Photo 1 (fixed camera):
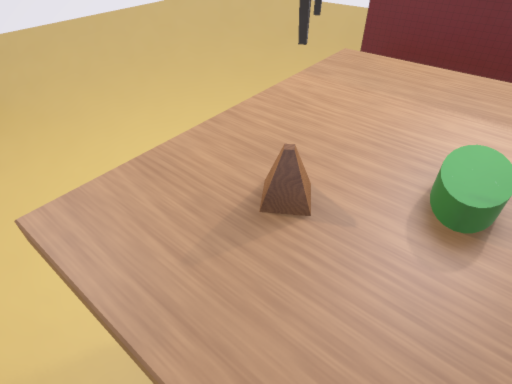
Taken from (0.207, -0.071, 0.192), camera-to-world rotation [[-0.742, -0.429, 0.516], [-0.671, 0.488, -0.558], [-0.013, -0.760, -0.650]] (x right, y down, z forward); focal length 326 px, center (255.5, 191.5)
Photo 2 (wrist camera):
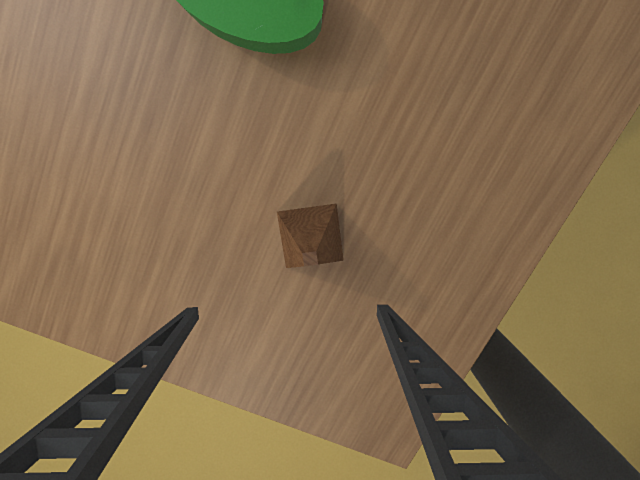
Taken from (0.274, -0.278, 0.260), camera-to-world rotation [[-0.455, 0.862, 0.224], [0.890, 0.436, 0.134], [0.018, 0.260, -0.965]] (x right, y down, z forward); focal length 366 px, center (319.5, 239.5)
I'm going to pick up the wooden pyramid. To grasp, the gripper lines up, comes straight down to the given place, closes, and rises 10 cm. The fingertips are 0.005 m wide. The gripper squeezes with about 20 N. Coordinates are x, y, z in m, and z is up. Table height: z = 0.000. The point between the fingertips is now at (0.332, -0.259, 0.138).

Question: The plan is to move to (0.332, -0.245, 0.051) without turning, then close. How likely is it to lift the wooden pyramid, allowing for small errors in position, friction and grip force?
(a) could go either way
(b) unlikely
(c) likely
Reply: a
